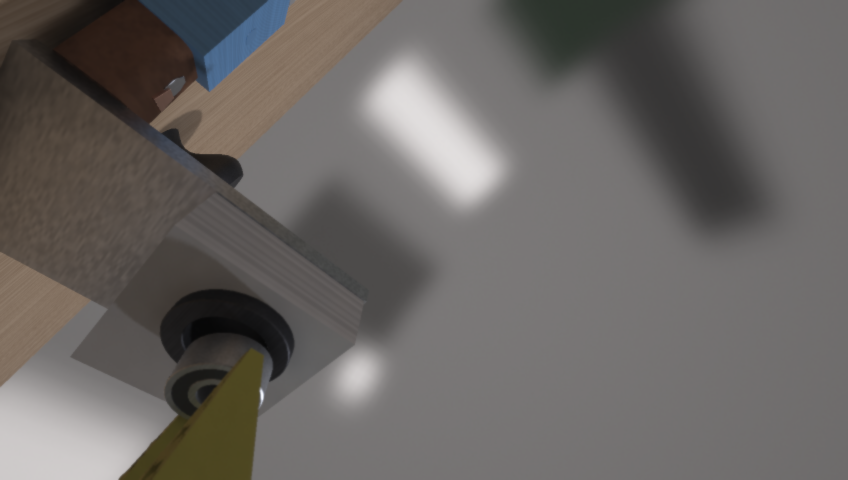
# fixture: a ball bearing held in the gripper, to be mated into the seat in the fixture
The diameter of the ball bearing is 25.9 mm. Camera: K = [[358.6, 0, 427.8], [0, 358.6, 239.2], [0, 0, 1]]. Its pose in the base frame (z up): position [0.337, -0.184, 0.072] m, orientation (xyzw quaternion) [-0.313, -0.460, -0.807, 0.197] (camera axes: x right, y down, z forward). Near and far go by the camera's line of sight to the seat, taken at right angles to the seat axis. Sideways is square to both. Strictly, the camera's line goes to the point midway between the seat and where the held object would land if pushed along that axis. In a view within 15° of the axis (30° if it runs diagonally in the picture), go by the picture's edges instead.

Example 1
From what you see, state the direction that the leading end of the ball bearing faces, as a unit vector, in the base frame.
[0.10, 0.99, -0.05]

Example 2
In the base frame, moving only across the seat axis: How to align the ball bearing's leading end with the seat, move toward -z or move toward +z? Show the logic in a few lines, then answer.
Move to the right ≈ -3.4 mm, along [-0.20, -0.01, 0.98]
Move further from the camera ≈ -0.2 mm, along [0.98, 0.02, 0.20]
z: -3.4 × 0.98 + -0.2 × 0.2 = -3.4 mm
Answer: -z

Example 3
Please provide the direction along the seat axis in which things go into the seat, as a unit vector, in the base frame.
[-0.03, 1.00, 0.00]

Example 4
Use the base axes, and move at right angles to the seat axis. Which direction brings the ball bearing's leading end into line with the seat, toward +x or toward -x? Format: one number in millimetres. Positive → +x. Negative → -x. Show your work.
Move to the right ≈ -3.4 mm, along [-0.20, -0.01, 0.98]
Move further from the camera ≈ -0.2 mm, along [0.98, 0.02, 0.20]
x: -3.4 × -0.2 + -0.2 × 0.98 = 0.5 mm
Answer: +0.5

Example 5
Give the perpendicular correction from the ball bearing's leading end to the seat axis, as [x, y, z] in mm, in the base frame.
[0.5, 0.0, -3.4]

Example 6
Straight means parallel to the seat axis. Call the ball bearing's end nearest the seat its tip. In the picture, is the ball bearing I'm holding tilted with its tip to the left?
Yes

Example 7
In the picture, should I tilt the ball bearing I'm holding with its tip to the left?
No

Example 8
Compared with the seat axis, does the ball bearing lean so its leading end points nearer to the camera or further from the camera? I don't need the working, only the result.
further

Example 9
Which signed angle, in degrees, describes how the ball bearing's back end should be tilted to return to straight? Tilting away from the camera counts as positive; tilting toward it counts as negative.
+7°

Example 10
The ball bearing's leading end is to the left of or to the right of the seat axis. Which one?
right
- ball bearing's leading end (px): (229, 364)
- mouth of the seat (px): (225, 348)
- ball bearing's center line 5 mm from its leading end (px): (223, 377)
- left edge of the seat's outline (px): (183, 331)
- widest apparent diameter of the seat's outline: 88 px
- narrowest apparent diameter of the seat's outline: 54 px
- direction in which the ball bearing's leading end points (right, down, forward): [-0.14, -0.46, 0.88]
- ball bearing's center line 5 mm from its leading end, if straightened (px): (221, 377)
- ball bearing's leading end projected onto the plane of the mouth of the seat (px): (235, 352)
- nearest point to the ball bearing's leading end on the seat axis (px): (218, 359)
